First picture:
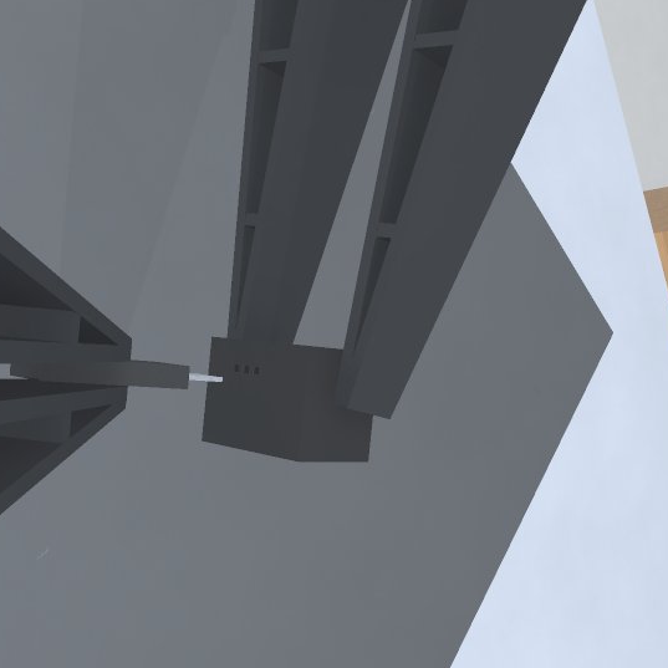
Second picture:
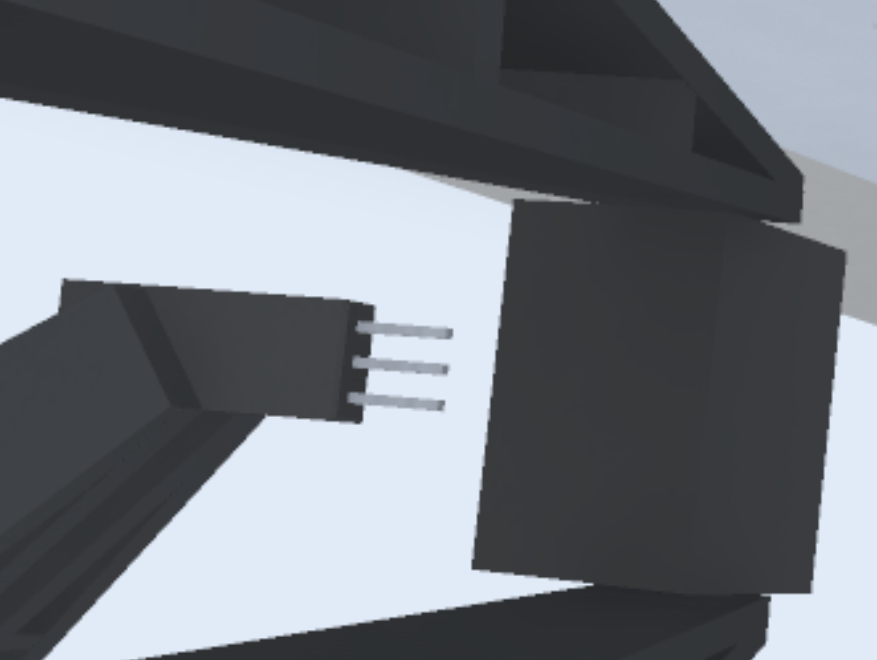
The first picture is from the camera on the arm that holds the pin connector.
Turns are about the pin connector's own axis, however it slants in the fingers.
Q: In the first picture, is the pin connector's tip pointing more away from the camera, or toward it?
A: away
